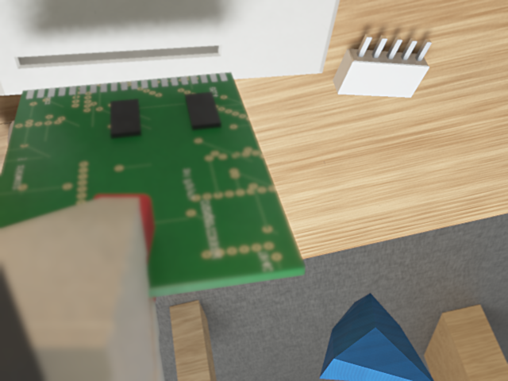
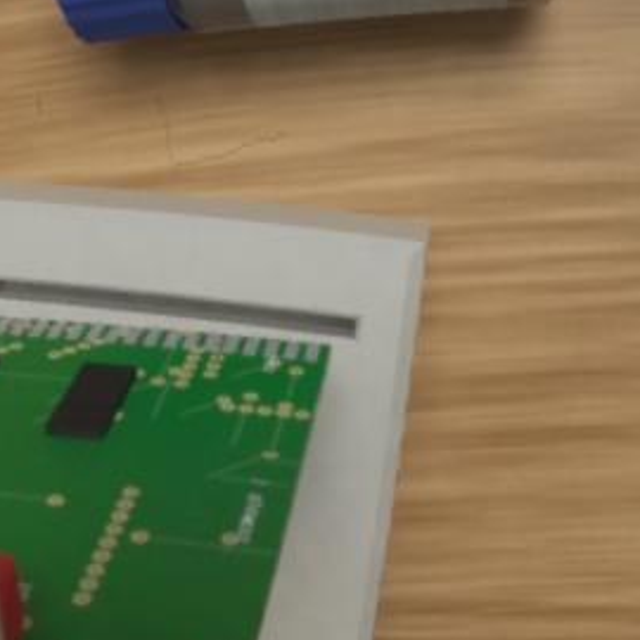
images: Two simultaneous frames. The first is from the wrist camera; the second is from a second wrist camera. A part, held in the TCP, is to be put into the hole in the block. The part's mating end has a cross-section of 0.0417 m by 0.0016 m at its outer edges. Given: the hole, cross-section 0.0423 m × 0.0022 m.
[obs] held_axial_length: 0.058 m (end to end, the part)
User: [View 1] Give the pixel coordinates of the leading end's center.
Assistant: [130, 83]
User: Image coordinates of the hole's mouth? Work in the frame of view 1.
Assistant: [122, 56]
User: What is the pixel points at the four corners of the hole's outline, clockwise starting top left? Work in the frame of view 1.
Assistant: [17, 58], [219, 46], [219, 54], [19, 66]
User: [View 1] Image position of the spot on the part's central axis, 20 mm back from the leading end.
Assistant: [133, 135]
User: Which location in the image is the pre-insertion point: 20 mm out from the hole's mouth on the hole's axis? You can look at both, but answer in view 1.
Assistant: [127, 124]
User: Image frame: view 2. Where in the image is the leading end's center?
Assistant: [127, 332]
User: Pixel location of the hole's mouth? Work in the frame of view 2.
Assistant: [163, 306]
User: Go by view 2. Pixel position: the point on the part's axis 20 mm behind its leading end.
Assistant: [67, 434]
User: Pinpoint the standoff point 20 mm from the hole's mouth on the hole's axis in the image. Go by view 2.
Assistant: [112, 339]
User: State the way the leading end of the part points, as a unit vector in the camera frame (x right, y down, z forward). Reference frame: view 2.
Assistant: [0.20, -0.60, 0.78]
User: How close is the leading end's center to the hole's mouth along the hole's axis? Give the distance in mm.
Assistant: 10 mm
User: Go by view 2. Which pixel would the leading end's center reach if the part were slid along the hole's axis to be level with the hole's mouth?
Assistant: [152, 316]
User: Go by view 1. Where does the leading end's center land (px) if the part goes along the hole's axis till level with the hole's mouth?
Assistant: [127, 51]
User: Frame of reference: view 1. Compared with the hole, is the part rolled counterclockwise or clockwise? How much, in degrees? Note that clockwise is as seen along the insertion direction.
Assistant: 2 degrees counterclockwise
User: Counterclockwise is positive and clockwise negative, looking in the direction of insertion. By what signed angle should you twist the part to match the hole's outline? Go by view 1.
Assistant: -2°
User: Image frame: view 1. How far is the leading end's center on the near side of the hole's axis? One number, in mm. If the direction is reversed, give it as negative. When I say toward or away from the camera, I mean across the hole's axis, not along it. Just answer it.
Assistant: 1
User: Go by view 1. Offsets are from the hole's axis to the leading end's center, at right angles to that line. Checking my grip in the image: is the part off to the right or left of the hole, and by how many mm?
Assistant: Right, 1 mm
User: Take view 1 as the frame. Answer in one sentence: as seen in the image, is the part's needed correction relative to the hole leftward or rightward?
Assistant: Its needed correction is leftward.
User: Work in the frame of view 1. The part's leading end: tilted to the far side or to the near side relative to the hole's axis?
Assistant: Far side
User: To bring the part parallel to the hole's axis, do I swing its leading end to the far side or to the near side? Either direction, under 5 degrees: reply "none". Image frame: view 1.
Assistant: Near side
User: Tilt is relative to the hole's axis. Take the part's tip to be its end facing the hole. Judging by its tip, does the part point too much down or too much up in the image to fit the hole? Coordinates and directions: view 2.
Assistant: up
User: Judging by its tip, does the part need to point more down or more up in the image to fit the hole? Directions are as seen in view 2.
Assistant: down
